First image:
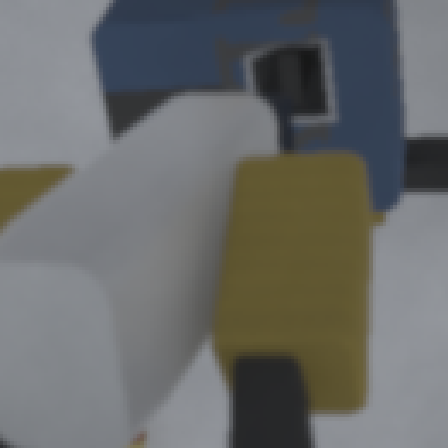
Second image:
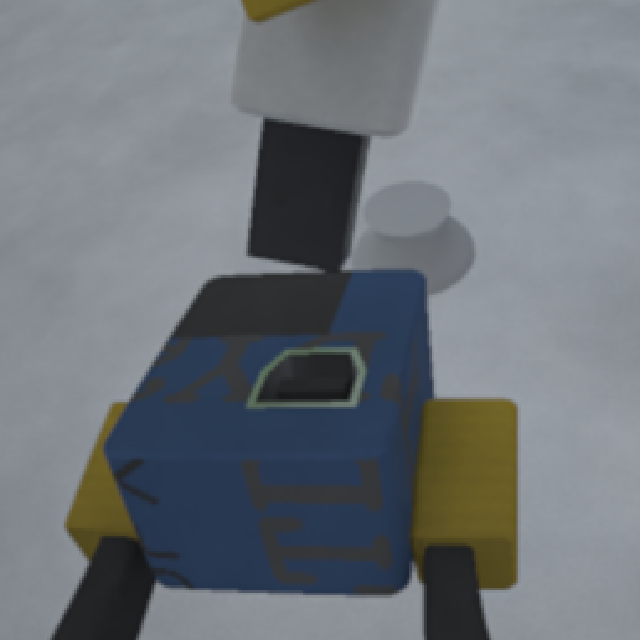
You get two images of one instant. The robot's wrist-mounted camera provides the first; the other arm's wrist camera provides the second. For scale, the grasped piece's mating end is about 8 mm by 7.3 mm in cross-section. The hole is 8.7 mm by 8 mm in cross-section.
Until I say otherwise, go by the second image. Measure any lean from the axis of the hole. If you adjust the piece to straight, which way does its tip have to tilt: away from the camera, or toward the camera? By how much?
Away from the camera, 1.8 degrees
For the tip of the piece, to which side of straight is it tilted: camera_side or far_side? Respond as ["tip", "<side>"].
["tip", "camera_side"]
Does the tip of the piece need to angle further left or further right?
Further right
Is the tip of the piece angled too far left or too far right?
Too far left
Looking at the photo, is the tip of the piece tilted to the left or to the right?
To the left.
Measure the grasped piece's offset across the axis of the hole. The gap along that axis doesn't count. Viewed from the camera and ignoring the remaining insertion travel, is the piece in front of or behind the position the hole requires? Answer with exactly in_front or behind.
behind
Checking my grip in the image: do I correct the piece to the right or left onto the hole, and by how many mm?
Left, 1.1 mm
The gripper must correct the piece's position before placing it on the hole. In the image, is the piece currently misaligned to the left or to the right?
To the right
